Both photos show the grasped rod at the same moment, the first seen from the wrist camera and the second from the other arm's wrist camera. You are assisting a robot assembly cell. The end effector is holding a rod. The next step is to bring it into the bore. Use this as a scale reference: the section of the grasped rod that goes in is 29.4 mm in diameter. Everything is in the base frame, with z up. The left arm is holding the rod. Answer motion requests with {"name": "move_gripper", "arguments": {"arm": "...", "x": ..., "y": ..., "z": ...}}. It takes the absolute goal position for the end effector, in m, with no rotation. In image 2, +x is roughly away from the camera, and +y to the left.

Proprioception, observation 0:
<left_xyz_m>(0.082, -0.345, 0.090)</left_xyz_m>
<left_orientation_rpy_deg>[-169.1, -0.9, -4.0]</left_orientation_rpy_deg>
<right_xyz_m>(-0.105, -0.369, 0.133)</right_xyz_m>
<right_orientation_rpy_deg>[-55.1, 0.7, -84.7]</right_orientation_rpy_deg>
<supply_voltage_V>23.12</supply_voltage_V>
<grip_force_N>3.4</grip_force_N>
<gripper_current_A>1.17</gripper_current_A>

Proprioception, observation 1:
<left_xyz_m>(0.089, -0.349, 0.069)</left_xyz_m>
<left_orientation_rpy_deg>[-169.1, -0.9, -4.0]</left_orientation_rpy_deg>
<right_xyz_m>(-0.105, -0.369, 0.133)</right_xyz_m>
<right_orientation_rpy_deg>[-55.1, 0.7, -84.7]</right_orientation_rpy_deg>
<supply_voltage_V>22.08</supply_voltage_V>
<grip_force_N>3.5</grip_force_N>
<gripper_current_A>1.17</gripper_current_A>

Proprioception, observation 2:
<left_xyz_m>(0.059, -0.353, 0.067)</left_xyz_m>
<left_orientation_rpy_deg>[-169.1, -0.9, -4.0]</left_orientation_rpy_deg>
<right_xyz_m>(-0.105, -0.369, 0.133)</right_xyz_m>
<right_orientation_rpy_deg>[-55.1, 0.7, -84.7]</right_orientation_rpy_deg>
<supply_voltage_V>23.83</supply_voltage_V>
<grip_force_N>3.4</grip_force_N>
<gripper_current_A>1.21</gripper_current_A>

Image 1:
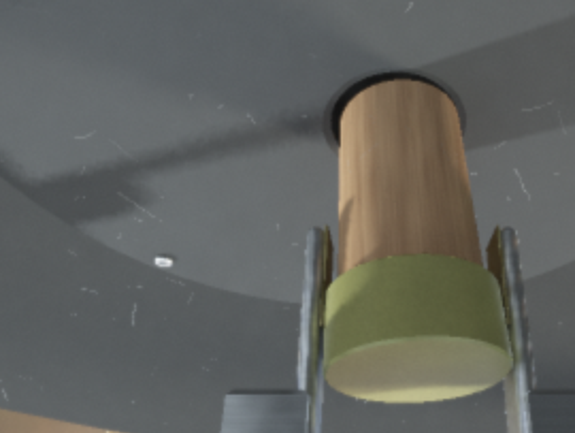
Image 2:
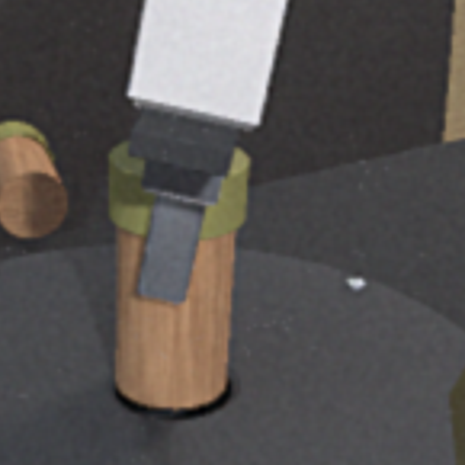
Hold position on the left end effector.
{"name": "move_gripper", "arguments": {"arm": "left", "x": 0.059, "y": -0.353, "z": 0.067}}

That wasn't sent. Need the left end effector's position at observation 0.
(0.082, -0.345, 0.090)

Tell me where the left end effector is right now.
(0.059, -0.353, 0.067)
